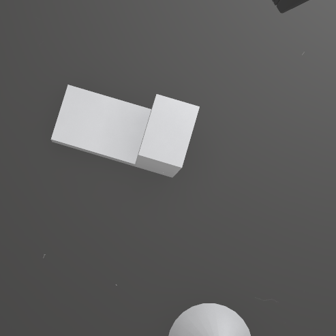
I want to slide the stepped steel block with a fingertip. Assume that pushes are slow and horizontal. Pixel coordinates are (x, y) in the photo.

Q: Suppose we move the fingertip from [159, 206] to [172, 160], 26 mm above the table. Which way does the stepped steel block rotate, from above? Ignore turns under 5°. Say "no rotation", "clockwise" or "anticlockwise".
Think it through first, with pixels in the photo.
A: In the photo, it goes mostly up.
The center of mass is at [144, 134].
The push's line passes right of the center of mass.
Pushing up, right of the center of mass, turns it counterclockwise.
Answer: anticlockwise
